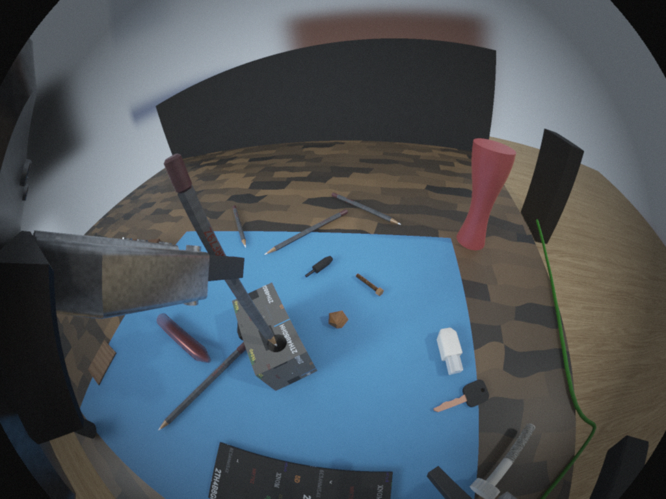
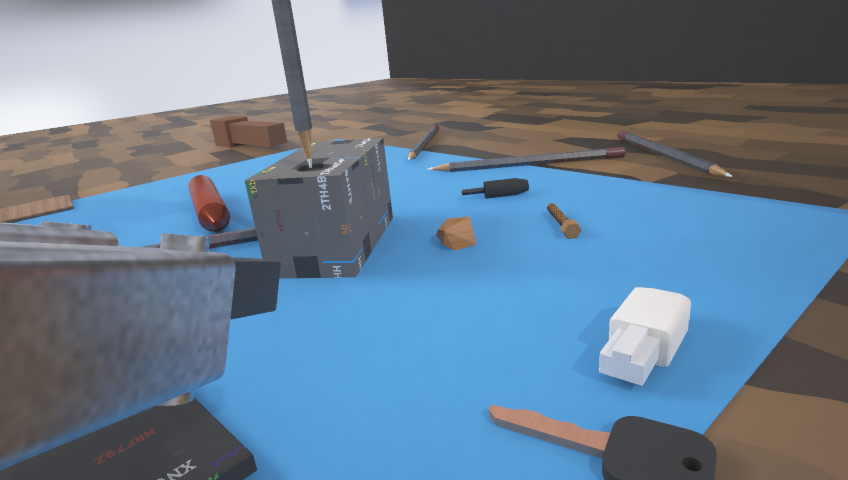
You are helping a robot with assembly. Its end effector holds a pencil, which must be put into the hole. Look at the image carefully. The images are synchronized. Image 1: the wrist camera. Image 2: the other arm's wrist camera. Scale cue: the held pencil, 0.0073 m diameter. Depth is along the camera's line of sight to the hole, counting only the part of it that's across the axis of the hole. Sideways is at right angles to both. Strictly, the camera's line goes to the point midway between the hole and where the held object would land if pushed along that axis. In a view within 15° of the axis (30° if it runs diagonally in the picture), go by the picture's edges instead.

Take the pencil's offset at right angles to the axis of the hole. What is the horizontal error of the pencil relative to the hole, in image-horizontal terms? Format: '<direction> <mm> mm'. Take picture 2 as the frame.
left 1.8 mm

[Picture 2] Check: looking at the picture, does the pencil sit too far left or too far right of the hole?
Too far left

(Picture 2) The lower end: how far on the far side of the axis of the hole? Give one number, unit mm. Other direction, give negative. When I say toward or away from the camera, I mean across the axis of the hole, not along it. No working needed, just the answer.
-1.4

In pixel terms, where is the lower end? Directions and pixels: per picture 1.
(276, 345)

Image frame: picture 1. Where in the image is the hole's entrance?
(276, 342)

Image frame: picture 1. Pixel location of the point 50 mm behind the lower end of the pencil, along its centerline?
(250, 308)

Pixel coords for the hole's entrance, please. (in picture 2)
(314, 166)

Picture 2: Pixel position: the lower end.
(310, 167)

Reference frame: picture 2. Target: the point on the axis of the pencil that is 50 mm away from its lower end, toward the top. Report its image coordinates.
(289, 45)

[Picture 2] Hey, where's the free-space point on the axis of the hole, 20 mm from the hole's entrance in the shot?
(306, 120)

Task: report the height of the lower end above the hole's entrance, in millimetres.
0.2 mm

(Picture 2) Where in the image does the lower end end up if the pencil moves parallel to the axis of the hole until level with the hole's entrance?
(310, 168)

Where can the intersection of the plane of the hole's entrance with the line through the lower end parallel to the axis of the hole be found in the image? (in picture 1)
(276, 345)
